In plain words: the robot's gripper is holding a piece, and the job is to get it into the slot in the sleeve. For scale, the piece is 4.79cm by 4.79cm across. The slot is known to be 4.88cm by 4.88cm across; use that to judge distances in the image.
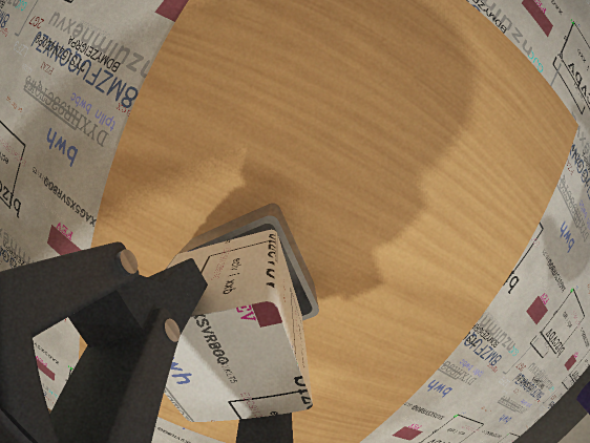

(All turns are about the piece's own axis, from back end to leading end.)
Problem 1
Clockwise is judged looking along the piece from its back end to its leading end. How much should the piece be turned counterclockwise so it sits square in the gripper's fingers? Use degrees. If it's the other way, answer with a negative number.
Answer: 9
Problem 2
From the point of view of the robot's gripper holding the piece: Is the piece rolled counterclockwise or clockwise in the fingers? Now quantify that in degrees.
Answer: clockwise, 9 degrees
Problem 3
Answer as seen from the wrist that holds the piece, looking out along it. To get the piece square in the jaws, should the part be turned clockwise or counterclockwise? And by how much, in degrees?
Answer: counterclockwise, 9 degrees
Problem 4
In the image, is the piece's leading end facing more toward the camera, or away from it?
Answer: away
